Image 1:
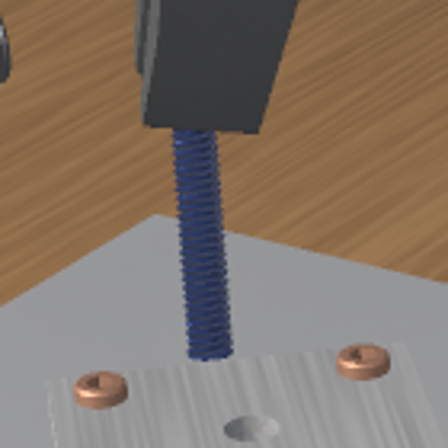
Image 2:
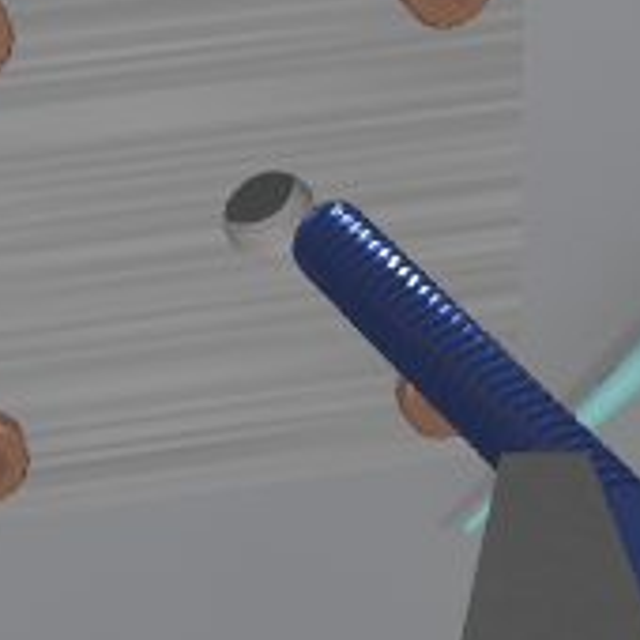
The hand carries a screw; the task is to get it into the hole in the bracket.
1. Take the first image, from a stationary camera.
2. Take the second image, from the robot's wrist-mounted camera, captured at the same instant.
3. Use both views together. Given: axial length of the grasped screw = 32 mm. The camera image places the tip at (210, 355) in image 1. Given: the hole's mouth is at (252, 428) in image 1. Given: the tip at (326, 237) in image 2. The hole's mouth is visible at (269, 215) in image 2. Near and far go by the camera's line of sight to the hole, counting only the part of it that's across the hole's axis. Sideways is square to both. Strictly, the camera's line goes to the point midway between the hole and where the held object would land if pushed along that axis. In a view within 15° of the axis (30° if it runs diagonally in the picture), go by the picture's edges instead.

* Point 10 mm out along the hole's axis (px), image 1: (246, 342)
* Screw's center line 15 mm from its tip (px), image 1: (200, 214)
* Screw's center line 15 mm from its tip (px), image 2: (478, 387)
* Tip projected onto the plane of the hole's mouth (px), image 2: (278, 159)
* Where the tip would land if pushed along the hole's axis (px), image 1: (215, 429)
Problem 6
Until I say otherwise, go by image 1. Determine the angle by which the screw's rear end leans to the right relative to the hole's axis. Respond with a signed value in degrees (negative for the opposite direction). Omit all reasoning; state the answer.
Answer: 0
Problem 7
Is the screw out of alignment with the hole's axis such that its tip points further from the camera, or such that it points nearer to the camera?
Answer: Nearer
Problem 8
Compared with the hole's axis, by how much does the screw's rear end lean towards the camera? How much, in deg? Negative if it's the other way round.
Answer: -12
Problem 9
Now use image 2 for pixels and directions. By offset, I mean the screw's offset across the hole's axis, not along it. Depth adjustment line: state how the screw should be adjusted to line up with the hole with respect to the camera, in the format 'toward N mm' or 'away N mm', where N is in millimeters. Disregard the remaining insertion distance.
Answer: away 3.1 mm
